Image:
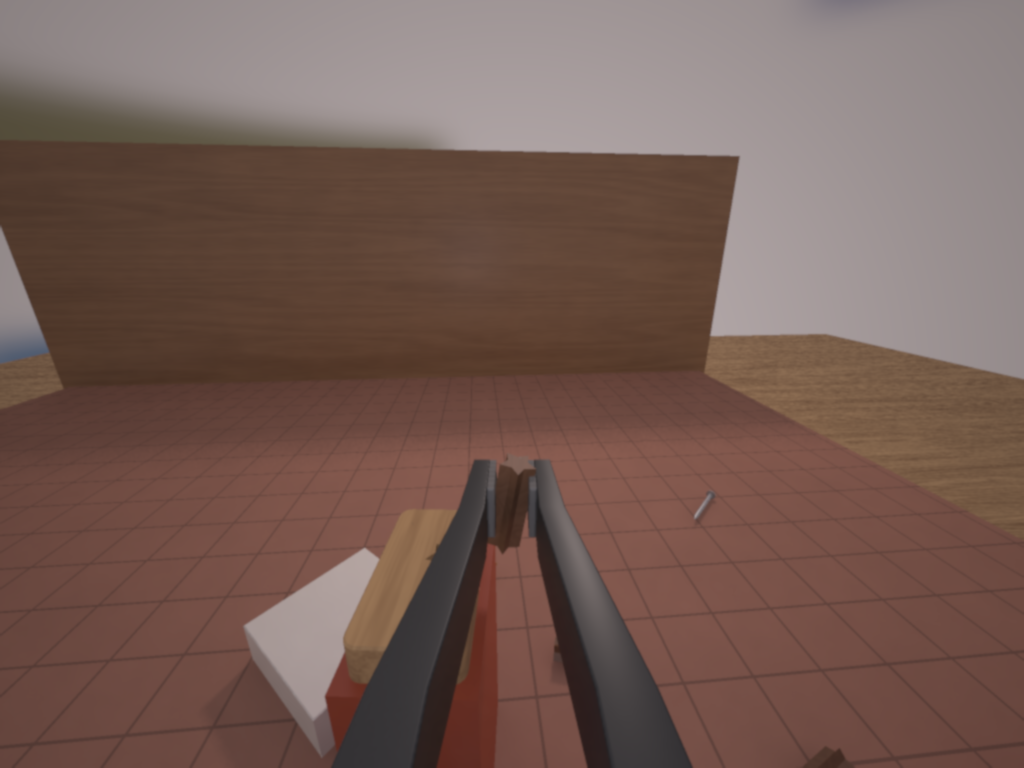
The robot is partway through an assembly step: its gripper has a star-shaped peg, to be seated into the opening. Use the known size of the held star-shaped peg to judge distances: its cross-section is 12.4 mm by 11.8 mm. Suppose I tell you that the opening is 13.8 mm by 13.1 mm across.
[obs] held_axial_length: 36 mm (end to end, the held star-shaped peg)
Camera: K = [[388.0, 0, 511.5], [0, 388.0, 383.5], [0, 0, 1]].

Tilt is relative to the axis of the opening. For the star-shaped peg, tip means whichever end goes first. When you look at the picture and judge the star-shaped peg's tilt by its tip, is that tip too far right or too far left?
The tip is too far left.
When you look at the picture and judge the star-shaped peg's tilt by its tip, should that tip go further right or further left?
The tip should go further right.
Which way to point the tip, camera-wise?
Toward the camera.
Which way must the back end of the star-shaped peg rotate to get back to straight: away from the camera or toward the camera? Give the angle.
Away from the camera, 6°
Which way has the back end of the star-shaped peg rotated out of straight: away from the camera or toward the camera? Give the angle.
Toward the camera, 6°
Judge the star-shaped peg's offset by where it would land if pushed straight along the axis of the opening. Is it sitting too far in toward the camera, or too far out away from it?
Too far out away from it
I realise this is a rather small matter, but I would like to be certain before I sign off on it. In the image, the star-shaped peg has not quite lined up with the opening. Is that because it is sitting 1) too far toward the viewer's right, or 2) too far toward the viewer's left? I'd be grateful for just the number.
1
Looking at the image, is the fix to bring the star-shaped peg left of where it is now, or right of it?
The fix is to bring it left.
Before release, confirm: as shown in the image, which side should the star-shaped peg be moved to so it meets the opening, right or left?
Left
